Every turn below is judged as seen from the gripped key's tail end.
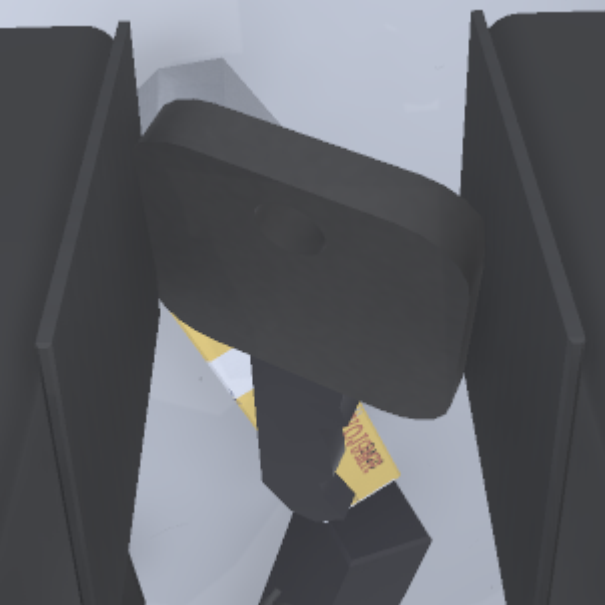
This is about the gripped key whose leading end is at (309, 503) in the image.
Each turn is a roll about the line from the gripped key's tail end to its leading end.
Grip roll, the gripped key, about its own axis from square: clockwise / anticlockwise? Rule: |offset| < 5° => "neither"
Clockwise
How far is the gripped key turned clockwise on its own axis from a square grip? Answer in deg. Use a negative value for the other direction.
25.7
